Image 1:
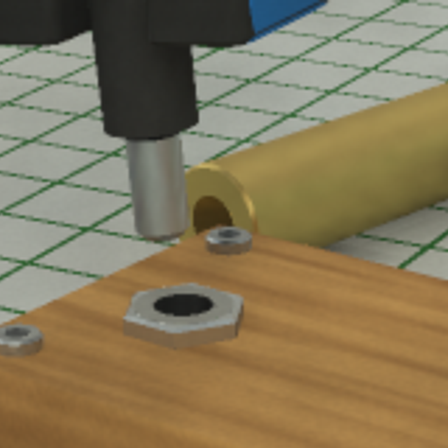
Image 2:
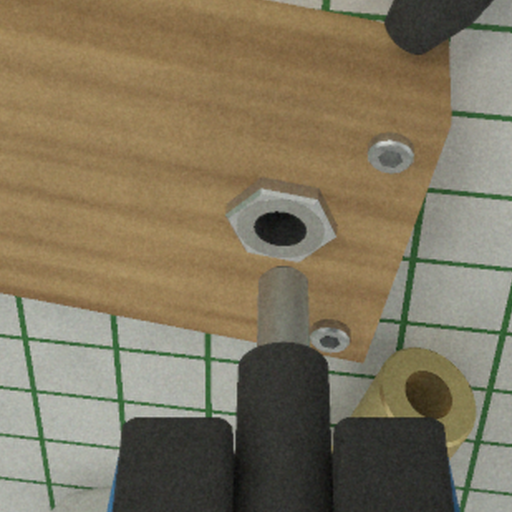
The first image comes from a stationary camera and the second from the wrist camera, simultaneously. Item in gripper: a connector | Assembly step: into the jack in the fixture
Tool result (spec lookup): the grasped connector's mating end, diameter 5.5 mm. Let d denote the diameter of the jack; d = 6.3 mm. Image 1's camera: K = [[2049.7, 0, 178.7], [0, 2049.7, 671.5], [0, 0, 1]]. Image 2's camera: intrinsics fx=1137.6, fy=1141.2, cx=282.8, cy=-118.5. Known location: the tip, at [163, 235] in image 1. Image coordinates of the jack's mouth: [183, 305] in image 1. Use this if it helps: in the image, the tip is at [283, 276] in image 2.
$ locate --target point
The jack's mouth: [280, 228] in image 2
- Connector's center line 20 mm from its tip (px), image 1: [140, 31]
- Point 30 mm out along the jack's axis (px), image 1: [177, 5]
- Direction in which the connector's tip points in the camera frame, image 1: [0.10, 0.87, 0.47]
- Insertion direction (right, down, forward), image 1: [0.02, 0.85, 0.52]
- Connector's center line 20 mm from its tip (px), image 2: [283, 455]
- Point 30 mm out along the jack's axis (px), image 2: [248, 485]
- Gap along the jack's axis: 7.7 mm
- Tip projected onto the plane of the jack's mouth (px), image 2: [290, 219]
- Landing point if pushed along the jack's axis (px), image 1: [165, 309]
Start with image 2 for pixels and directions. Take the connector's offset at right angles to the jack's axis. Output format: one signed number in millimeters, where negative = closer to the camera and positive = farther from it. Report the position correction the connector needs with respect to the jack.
1.8
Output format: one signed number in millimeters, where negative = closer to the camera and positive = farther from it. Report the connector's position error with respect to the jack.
-1.8
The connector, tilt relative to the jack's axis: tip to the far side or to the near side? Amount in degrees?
0°
